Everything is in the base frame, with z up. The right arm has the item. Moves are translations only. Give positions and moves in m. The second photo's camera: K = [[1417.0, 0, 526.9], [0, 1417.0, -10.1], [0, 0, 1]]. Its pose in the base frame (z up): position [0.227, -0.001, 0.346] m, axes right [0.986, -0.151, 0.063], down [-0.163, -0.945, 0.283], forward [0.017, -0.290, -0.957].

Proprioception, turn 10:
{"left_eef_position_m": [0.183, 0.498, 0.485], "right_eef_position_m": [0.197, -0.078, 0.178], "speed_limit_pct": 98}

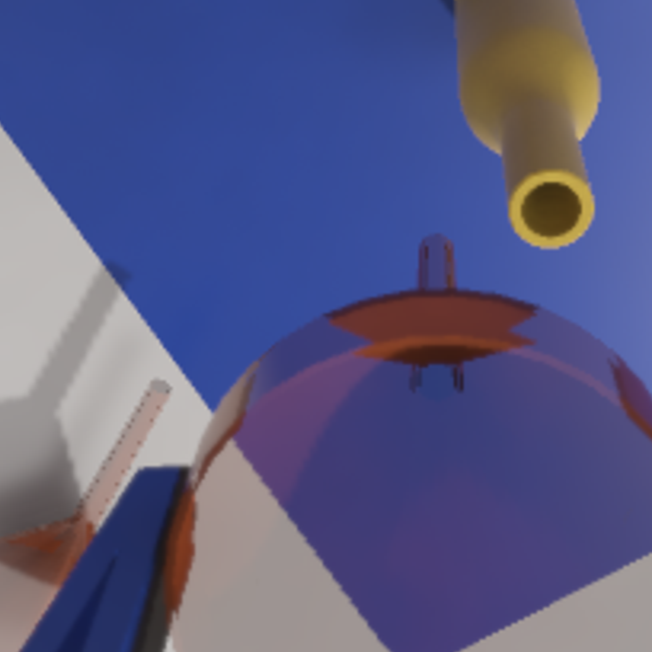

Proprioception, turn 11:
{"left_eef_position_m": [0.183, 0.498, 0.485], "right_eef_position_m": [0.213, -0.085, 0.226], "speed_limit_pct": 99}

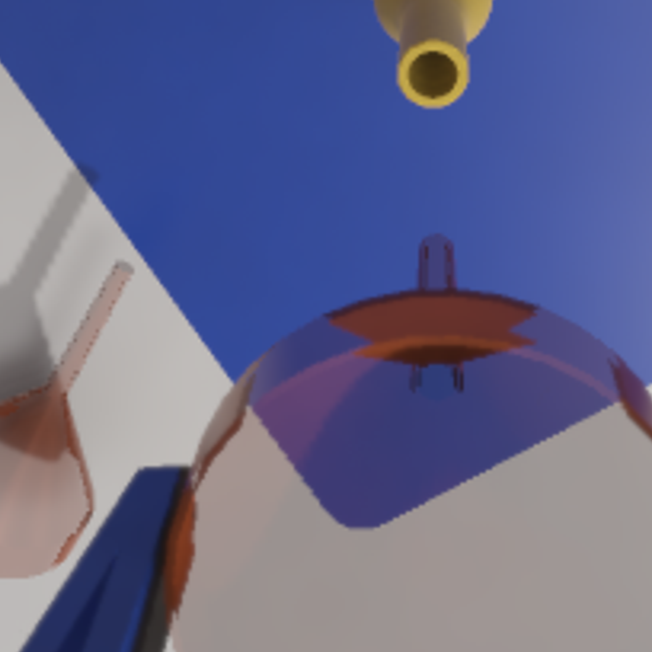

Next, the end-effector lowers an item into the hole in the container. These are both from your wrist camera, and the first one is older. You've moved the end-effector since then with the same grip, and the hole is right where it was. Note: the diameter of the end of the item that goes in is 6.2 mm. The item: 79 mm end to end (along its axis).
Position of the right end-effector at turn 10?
[0.197, -0.078, 0.178]
